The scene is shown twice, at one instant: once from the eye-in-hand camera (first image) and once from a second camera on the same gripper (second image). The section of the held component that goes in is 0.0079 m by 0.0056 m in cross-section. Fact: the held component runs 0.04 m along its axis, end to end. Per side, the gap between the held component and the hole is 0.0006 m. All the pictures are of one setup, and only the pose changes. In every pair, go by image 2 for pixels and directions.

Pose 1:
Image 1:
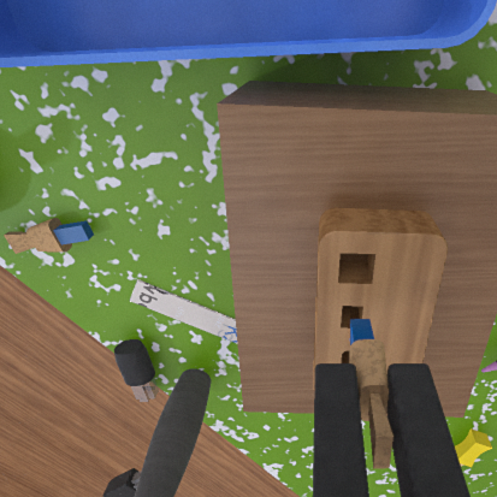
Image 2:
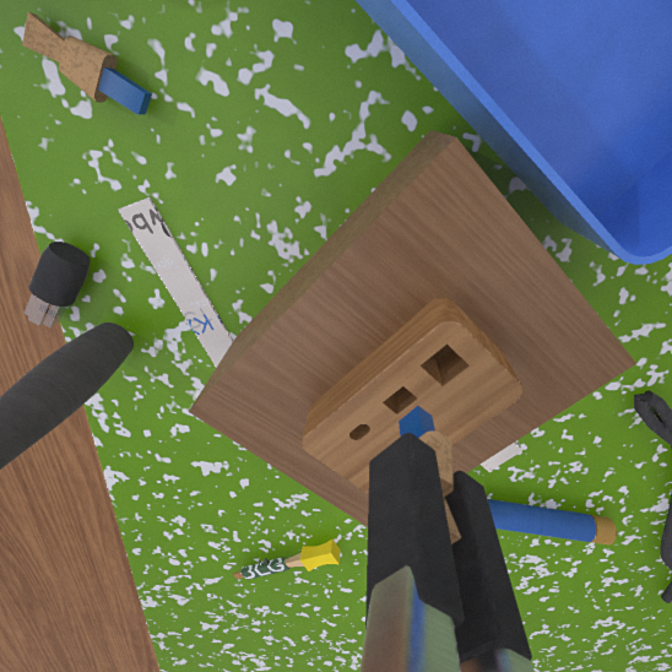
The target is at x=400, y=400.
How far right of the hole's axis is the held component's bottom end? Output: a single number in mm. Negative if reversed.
3.9
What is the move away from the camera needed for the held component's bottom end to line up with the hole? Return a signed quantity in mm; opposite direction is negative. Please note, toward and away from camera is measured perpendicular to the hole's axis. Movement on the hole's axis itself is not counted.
1.5

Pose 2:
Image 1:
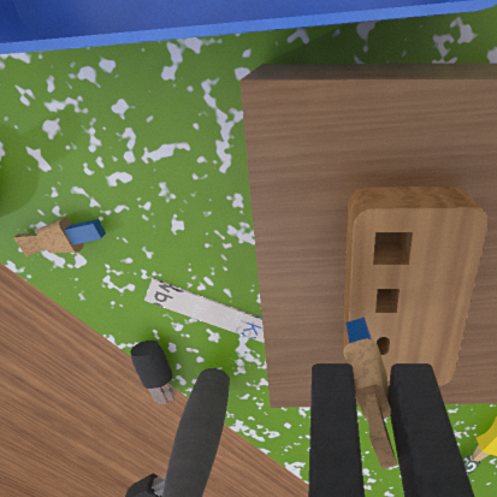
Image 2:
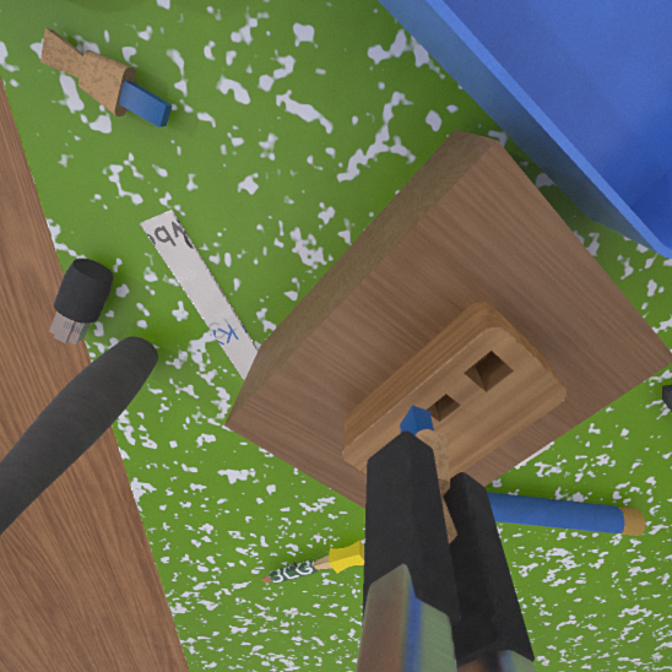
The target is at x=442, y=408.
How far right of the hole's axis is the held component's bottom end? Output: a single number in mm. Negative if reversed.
-8.7
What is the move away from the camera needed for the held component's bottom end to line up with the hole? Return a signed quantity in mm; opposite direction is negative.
5.5

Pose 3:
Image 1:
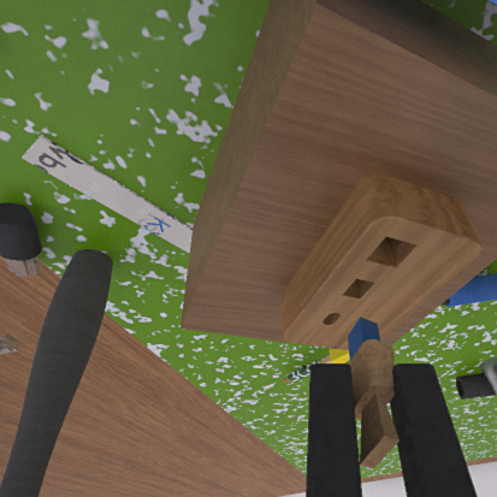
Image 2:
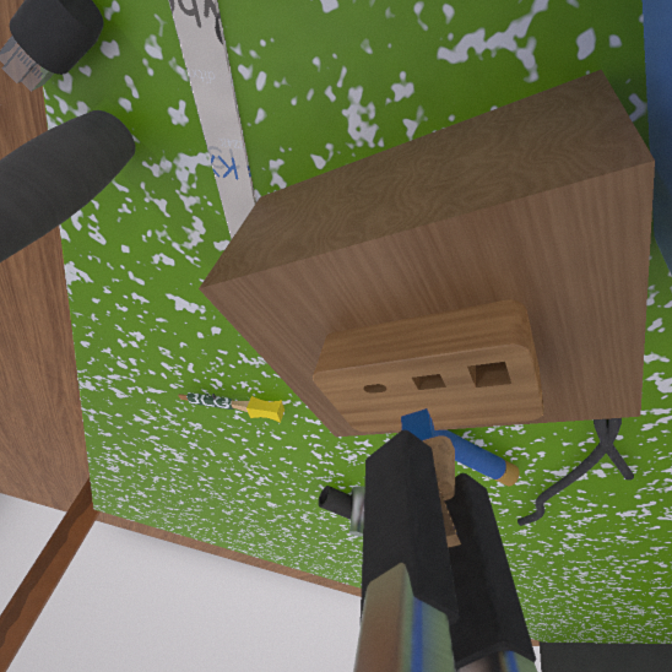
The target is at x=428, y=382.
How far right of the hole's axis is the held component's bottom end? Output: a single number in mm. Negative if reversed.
-2.3
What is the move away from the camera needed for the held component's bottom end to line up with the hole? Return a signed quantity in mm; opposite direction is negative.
-1.3

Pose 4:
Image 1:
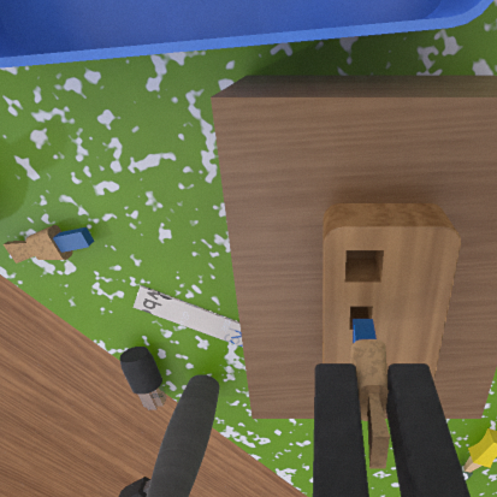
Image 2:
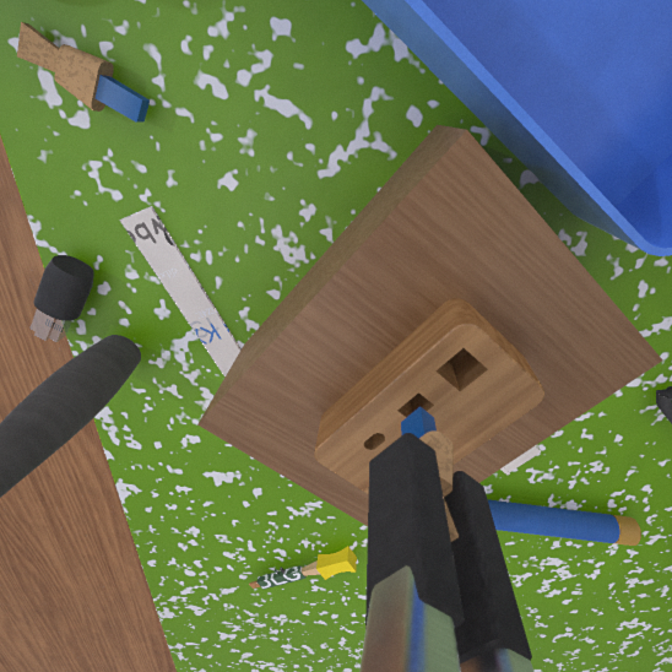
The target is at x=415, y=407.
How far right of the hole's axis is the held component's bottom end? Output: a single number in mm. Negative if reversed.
0.0
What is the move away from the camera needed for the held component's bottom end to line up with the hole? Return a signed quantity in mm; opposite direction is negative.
0.0
